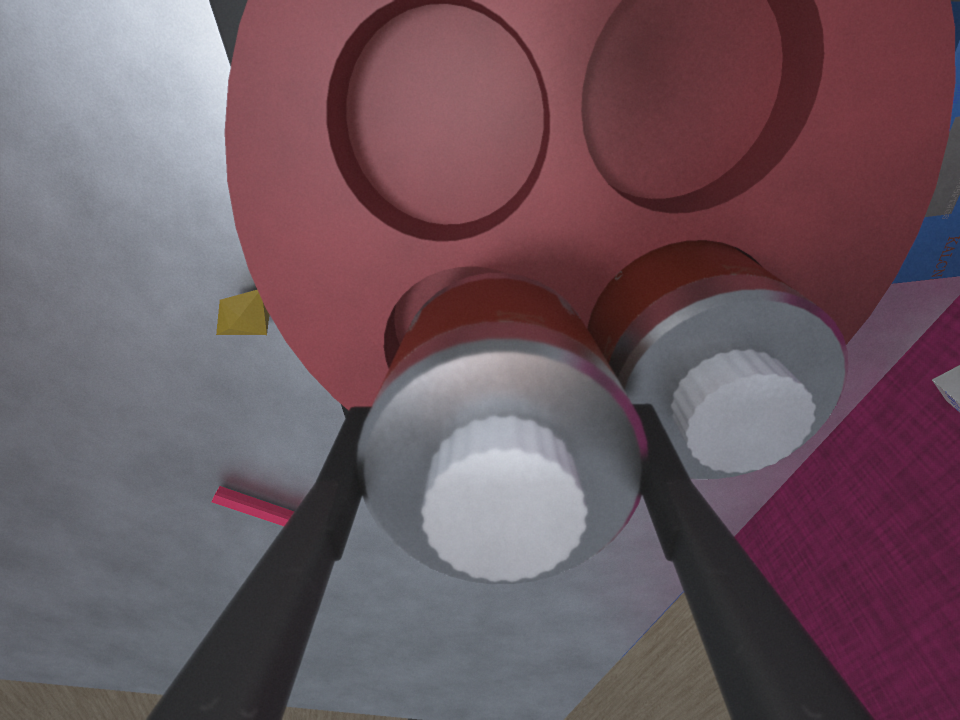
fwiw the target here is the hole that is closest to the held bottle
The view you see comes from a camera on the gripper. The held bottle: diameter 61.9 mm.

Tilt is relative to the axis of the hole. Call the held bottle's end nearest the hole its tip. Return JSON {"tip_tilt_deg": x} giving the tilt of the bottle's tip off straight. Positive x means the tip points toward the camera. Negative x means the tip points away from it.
{"tip_tilt_deg": -8}

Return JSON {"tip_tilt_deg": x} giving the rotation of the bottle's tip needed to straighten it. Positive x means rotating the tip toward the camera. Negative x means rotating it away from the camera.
{"tip_tilt_deg": 8}

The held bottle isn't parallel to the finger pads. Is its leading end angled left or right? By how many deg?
Left, 1°

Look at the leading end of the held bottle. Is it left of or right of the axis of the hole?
Right

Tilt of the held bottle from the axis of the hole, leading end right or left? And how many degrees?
Left, 1°

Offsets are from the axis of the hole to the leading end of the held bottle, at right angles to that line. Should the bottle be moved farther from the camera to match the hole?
Yes

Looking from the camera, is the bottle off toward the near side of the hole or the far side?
Near side

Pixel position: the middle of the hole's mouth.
(472, 352)

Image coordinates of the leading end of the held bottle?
(496, 365)

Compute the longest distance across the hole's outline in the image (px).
178 px

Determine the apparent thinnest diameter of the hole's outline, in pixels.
156 px

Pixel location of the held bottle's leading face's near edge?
(500, 278)

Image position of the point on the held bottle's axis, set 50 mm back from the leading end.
(500, 447)

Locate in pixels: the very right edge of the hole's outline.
(561, 355)

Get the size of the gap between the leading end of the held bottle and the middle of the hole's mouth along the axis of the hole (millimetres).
14.3 mm

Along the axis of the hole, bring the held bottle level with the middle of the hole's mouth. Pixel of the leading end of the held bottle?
(496, 344)
